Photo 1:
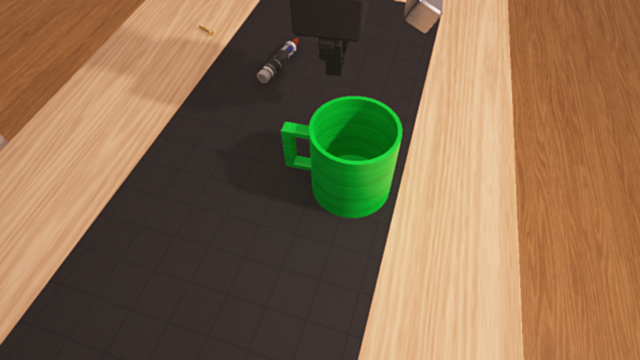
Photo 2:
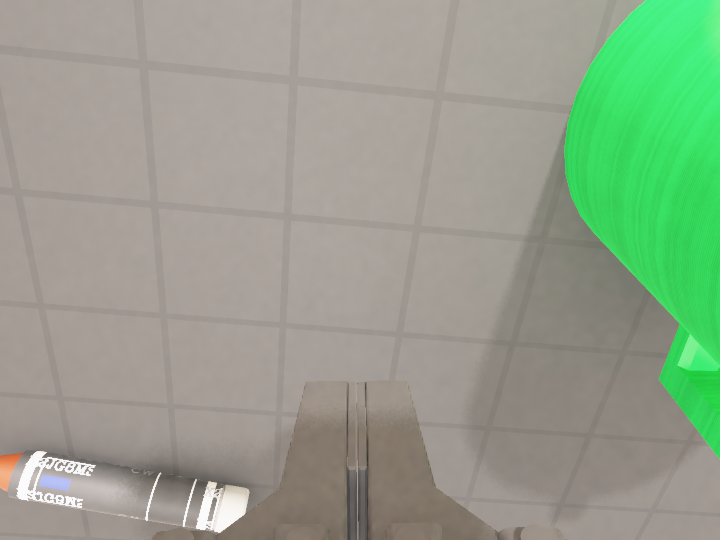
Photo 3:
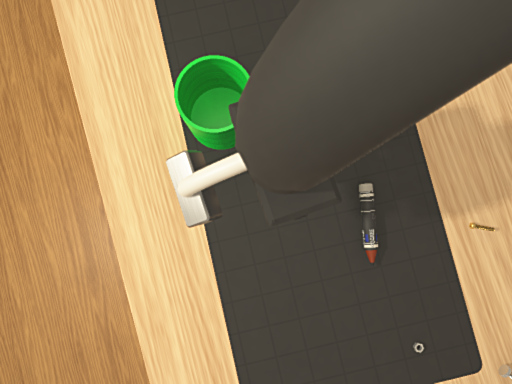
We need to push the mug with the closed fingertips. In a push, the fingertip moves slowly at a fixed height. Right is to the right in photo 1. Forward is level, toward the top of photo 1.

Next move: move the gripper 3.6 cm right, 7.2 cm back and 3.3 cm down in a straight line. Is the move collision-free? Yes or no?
No

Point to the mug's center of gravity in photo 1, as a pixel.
[346, 162]
